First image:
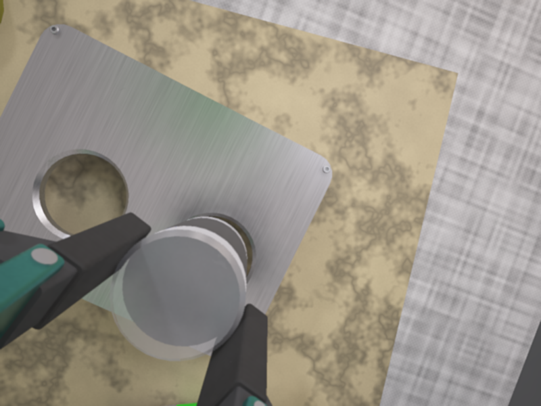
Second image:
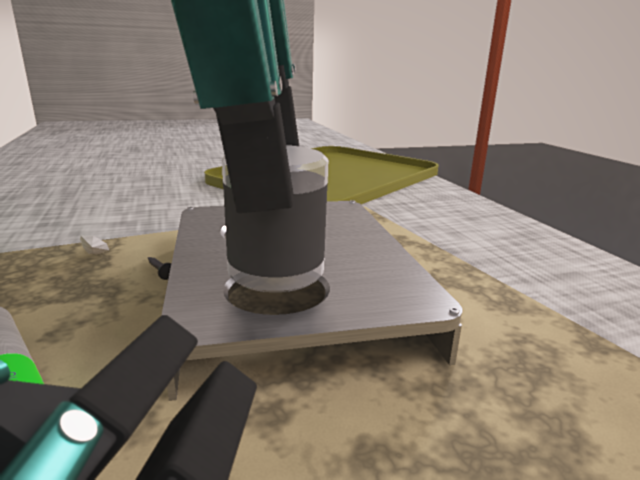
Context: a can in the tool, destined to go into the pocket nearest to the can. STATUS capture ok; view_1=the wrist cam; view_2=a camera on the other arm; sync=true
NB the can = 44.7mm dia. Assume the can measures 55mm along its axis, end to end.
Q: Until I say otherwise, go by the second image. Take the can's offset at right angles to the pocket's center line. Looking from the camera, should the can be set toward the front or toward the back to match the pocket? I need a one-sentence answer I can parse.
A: It should be set toward the front.
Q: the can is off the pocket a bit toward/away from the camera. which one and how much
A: away, 3 mm
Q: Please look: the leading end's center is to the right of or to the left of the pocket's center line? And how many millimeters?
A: 0 mm
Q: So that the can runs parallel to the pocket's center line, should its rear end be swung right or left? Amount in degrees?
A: 0°
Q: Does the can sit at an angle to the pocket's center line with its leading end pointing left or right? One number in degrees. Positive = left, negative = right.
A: 0
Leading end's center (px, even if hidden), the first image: (204, 258)
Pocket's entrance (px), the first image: (211, 257)
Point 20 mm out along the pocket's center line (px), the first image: (204, 266)
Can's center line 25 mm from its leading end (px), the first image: (195, 271)
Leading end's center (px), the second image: (276, 271)
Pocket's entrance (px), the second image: (277, 287)
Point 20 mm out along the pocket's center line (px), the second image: (276, 248)
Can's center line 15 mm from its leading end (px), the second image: (276, 241)
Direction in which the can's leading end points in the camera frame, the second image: [-0.04, 0.92, 0.39]
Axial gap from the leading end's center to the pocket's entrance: 7 mm
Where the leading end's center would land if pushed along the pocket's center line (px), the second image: (276, 284)
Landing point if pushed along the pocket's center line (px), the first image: (207, 255)
